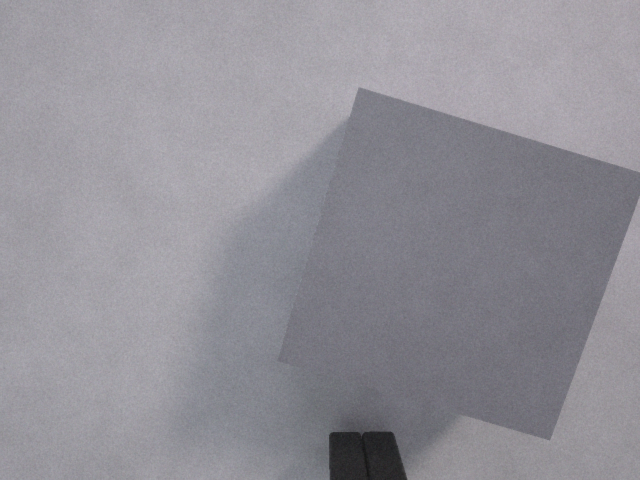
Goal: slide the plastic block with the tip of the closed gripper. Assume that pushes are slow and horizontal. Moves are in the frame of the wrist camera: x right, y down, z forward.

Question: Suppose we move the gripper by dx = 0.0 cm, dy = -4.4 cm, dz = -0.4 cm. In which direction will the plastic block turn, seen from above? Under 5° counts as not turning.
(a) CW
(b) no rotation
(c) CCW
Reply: a

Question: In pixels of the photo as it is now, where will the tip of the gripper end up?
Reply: [364, 312]

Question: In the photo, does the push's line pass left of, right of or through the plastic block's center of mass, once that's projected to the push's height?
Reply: Left of it
